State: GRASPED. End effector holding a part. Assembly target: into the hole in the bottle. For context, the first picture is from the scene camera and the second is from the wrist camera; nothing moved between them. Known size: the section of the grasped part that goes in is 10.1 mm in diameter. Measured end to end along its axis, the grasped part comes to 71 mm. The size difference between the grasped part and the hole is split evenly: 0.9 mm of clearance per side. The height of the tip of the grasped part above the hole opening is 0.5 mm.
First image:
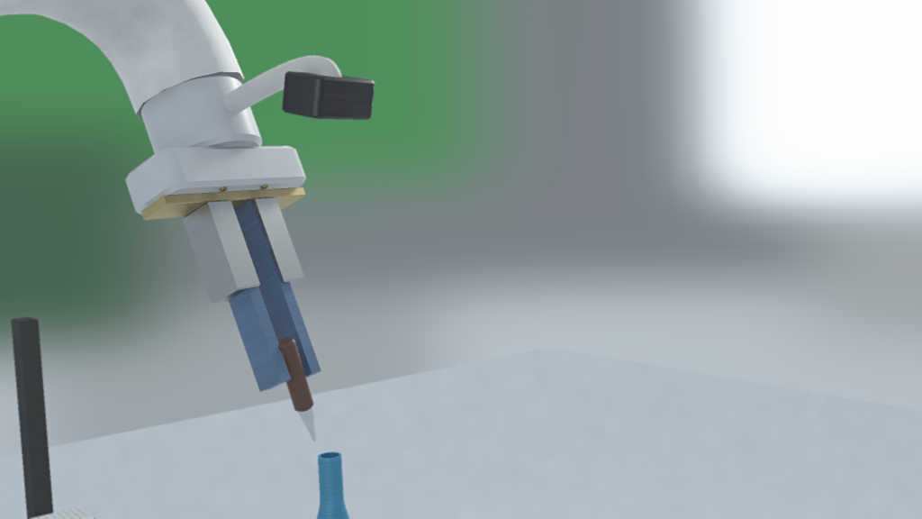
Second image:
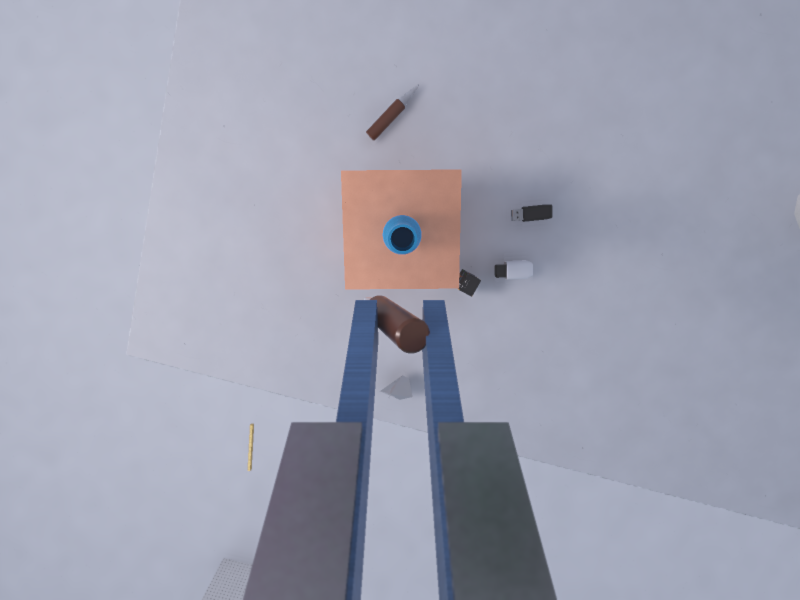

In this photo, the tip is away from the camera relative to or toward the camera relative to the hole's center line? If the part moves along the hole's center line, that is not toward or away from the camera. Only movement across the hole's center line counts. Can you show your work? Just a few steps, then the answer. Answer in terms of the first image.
Tip at (314, 440), hole at (329, 455)
Gap along the axis ≈ 0.5 mm
Pushed straight in, it lands at (314, 441)
Its miss has a component of 15.2 px away from the camera
Scale that way ≈ 0.44 px/mm
Offset = 15.2 / 0.44 = 34.5 mm
=> Away
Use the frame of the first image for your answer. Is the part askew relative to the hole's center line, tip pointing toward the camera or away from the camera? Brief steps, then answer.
If it were straight, the part would be seen about 75° from end-on
It's seen about 62° from end-on
Its back end leans 75 - 62 = 13° toward the camera, so its tip points away from the camera
=> Away
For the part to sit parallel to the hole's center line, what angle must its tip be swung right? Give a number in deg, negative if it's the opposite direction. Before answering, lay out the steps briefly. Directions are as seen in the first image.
Tip at (314, 440)
50 mm back along its center line: (293, 371)
If it were straight, that would be at (310, 362)
The difference has a component of 17.2 px left
At about 1.62 px/mm, that's 17.2 / 1.62 = 10.6 mm
Its back end leans asin(10.6 / 50) = 12° that way, so its tip points right
=> -12
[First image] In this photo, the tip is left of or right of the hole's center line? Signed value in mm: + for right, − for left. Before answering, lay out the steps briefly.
Tip at (314, 440), hole at (329, 455)
Gap along the axis ≈ 0.5 mm
Pushed straight in, it lands at (314, 441)
Its miss has a component of 14.2 px left
Scale that way ≈ 1.63 px/mm
Offset = 14.2 / 1.63 = 8.7 mm
=> -8.7
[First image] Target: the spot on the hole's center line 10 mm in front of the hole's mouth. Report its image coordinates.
(328, 439)
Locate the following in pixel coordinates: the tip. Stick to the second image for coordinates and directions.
(365, 298)
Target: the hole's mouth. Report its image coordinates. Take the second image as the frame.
(402, 239)
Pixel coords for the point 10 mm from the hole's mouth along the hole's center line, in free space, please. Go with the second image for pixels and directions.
(402, 240)
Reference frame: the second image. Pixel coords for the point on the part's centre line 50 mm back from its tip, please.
(395, 322)
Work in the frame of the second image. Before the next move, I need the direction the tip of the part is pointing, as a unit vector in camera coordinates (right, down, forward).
[-0.31, -0.19, 0.93]
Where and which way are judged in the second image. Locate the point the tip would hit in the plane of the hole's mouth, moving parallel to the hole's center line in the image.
(365, 298)
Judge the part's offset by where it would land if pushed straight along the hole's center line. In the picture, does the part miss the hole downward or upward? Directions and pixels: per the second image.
It misses downward in the picture.
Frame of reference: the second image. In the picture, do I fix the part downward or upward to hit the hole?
Fix it upward in the picture.
